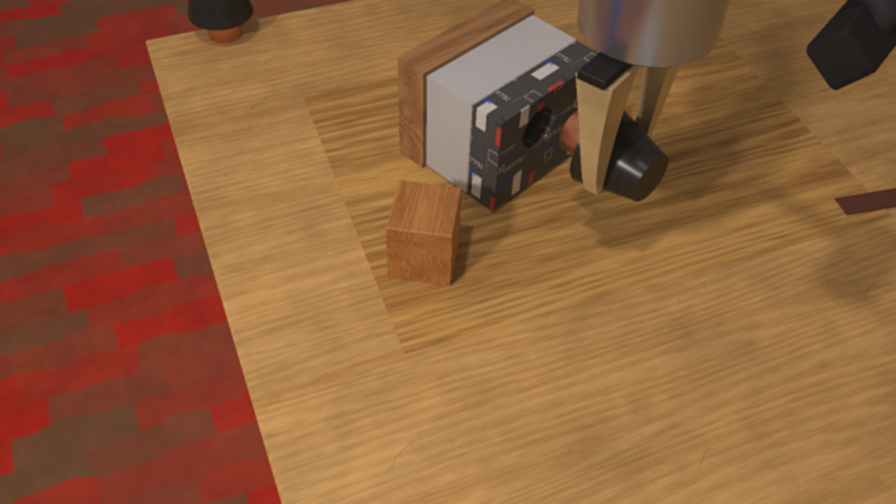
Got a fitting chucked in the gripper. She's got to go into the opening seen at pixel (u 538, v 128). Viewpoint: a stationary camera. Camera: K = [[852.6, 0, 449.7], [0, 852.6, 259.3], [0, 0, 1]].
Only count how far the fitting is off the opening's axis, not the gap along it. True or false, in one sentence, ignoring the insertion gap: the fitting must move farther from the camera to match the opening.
True, it must move farther from the camera.
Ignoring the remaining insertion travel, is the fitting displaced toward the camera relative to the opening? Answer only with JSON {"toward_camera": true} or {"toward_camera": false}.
{"toward_camera": true}
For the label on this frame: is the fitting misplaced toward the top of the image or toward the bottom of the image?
Top
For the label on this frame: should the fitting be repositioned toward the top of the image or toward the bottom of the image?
Bottom
